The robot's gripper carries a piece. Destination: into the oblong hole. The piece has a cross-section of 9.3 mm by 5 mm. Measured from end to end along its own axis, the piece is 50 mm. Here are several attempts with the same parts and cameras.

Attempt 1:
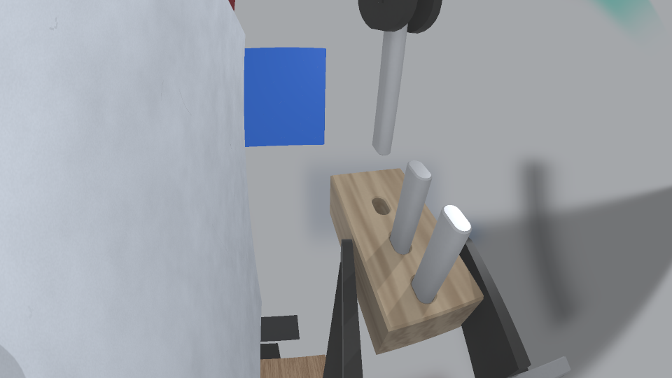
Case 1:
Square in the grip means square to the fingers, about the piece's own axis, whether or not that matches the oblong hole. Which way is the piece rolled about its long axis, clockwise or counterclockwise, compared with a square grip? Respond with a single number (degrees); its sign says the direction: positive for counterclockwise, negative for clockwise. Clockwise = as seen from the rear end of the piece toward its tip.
-17
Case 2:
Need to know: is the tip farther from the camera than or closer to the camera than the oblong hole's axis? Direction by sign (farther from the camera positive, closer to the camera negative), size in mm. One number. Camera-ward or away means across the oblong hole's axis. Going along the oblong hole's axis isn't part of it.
5.3
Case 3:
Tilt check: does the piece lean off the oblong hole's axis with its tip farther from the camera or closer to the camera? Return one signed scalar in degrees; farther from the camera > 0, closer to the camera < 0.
0
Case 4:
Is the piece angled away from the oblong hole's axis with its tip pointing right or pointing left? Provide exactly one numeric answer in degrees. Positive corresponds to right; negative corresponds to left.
0
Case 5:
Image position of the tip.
(381, 149)
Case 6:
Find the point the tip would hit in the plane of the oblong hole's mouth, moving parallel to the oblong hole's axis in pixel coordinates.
(374, 195)
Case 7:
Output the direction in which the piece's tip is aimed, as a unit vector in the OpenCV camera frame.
[-0.04, 0.78, 0.62]

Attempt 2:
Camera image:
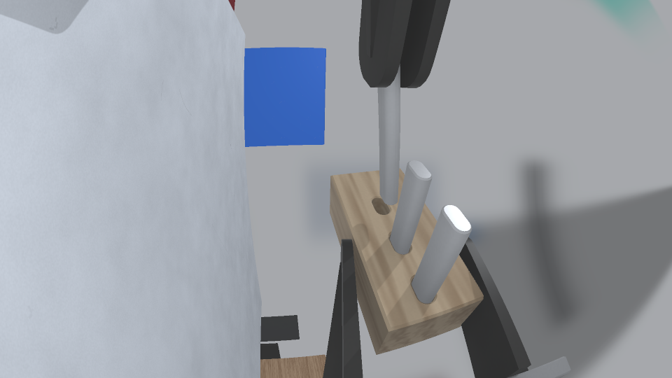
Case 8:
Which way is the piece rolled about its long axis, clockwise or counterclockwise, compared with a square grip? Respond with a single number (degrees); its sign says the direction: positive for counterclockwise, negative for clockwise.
-2
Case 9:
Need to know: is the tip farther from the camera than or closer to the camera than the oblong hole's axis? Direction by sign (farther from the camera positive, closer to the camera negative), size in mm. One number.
-3.1
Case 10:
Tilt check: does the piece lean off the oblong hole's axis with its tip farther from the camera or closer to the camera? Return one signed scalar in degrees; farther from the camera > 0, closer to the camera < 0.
-1
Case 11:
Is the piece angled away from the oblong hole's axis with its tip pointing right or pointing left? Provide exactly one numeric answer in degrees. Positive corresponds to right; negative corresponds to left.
8
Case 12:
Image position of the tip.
(388, 198)
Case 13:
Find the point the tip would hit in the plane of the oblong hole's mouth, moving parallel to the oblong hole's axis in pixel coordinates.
(385, 211)
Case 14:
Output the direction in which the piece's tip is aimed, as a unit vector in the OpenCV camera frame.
[0.09, 0.81, 0.58]

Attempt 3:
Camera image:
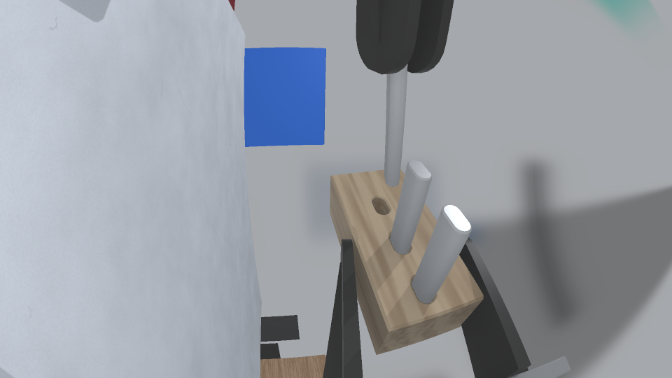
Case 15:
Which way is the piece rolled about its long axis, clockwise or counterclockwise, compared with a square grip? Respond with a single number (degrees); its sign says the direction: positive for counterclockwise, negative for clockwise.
-27
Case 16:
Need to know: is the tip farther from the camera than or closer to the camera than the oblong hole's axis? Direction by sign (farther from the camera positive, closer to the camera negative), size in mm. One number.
3.5
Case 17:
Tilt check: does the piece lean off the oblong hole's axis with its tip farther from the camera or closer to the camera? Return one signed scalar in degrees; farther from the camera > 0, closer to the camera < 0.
7
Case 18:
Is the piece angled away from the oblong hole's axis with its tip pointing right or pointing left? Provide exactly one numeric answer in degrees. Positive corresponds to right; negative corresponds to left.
5
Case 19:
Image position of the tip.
(391, 178)
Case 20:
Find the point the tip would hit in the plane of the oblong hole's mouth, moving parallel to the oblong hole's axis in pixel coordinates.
(387, 200)
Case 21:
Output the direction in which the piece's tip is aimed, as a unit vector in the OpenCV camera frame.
[0.07, 0.72, 0.69]

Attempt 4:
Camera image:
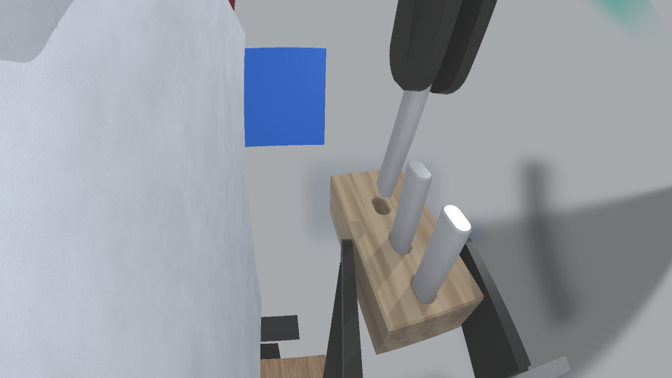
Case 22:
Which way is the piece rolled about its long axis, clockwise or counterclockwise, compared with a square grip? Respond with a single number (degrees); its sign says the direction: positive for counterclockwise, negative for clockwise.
-8
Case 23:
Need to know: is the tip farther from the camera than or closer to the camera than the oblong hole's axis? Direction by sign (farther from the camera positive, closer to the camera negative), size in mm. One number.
0.3
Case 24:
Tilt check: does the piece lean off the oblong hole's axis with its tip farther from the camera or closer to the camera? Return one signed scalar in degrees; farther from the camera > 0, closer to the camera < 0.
6
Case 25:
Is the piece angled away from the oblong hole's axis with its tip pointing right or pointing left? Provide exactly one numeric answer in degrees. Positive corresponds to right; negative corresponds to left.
-7
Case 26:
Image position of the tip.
(383, 189)
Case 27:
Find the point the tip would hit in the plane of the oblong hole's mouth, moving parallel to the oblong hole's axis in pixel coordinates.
(381, 204)
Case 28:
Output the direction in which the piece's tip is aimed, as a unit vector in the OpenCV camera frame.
[-0.13, 0.69, 0.71]

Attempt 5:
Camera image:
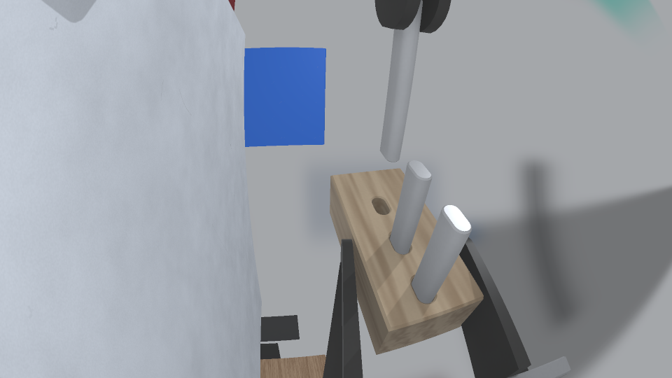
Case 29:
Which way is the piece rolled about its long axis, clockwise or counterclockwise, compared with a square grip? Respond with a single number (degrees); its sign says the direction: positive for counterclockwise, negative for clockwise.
0
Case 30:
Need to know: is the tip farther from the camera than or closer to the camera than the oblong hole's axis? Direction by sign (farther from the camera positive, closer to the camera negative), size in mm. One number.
0.0
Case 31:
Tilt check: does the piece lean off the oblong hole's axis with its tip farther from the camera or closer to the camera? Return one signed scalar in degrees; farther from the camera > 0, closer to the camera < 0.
0
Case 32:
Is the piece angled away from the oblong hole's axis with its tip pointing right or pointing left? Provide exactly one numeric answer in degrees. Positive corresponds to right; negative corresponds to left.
0
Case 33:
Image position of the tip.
(389, 155)
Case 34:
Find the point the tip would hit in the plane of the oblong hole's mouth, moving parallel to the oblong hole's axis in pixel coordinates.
(380, 205)
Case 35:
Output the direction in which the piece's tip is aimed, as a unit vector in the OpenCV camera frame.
[-0.04, 0.78, 0.62]

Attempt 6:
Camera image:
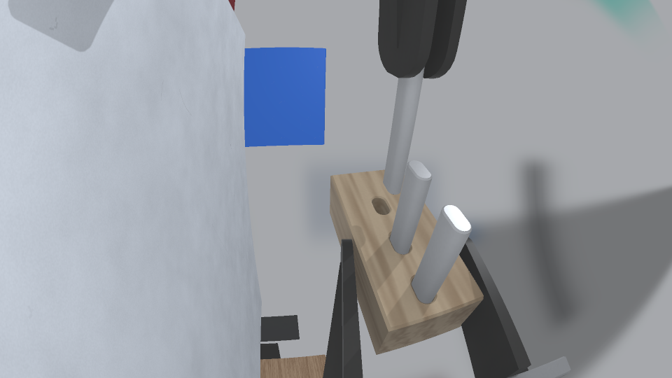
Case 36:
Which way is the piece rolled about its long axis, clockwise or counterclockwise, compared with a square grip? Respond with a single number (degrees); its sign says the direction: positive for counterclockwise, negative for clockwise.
-7
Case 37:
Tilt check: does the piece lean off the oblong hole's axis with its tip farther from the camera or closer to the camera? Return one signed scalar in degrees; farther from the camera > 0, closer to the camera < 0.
0
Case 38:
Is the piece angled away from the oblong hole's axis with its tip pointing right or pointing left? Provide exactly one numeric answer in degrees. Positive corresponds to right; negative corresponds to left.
0
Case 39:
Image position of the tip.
(391, 187)
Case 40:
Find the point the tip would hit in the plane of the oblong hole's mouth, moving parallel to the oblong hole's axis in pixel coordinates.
(387, 205)
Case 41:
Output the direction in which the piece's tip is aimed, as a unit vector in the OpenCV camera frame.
[-0.04, 0.78, 0.63]

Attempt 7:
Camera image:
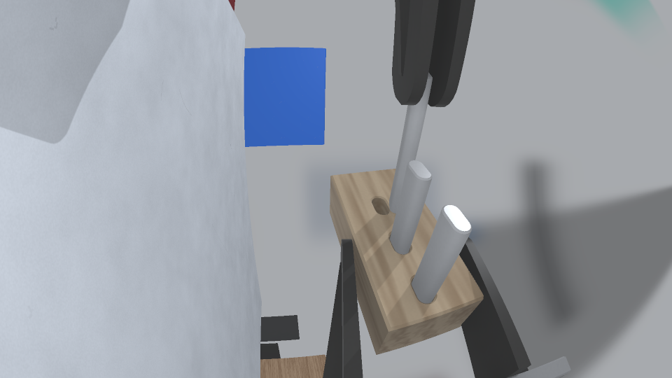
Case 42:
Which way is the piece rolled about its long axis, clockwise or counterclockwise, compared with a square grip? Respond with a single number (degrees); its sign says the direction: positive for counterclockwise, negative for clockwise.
-11
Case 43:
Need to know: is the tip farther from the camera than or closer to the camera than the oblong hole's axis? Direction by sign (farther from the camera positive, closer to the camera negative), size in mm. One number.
-0.2
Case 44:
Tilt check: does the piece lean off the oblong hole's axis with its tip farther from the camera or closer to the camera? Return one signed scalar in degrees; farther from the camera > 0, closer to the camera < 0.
0
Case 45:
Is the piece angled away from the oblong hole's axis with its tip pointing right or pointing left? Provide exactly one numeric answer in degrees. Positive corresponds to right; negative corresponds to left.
-1
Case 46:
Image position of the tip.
(395, 205)
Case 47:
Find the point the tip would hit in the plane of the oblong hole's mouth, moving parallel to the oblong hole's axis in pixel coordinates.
(395, 208)
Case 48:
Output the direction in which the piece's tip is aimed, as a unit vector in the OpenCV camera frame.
[-0.05, 0.78, 0.62]

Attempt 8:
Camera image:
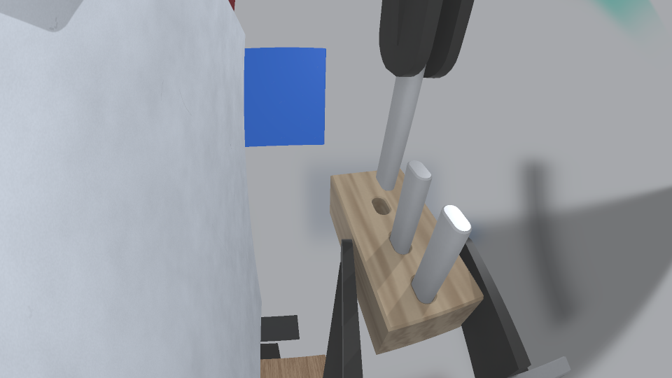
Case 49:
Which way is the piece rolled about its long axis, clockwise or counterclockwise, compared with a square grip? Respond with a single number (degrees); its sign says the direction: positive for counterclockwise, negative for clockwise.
0
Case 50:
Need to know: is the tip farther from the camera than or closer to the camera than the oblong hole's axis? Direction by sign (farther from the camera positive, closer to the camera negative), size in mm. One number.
0.2
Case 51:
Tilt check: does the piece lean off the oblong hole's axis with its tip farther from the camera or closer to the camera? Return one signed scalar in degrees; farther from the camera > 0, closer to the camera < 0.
5
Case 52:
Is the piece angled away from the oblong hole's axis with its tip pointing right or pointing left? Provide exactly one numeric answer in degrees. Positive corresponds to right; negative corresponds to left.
-3
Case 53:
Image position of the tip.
(384, 182)
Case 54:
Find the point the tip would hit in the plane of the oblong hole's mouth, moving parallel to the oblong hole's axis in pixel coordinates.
(380, 204)
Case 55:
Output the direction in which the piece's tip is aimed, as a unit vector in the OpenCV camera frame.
[-0.07, 0.71, 0.70]
